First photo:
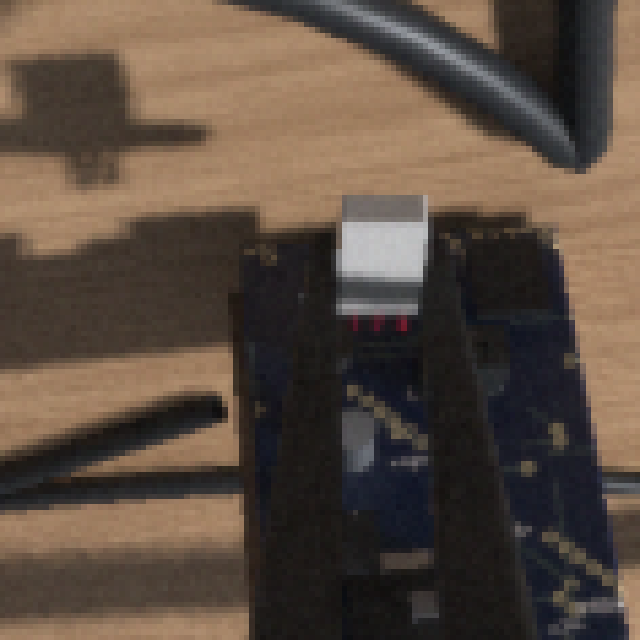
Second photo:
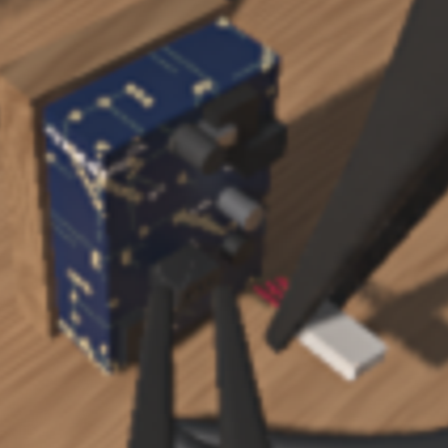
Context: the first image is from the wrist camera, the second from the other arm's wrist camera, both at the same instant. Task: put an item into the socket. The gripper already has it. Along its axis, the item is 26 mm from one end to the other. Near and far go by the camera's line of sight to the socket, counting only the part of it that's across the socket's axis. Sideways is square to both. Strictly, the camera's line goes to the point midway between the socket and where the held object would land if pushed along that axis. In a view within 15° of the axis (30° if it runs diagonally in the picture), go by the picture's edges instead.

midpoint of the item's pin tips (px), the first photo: [376, 326]
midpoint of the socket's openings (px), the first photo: [464, 347]
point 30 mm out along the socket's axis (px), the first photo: [488, 214]
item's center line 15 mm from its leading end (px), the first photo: [380, 262]
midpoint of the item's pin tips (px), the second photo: [267, 283]
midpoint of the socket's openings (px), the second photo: [200, 288]
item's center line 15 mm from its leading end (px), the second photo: [324, 328]
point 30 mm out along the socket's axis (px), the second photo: [313, 385]
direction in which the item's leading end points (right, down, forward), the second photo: [-0.64, -0.54, 0.55]
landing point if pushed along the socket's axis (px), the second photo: [241, 262]
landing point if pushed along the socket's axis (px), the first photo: [374, 354]
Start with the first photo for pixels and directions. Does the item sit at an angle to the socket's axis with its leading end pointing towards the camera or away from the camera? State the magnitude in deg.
1° away
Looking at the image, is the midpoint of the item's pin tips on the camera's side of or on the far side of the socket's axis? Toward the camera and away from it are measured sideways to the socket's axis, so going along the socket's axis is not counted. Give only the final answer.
camera's side
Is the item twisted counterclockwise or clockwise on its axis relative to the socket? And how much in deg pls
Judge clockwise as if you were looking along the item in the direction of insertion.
Hard to tell from this view: somewhere between 13° clockwise and 15° counterclockwise. I'd look again from closer, or from another side.
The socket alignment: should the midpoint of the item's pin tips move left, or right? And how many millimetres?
10.4 mm right
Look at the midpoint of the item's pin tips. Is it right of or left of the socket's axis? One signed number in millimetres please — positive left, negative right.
10.4
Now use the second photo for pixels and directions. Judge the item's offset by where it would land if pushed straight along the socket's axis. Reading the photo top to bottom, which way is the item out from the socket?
Toward the top
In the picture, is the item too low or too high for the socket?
It's too high in the picture.
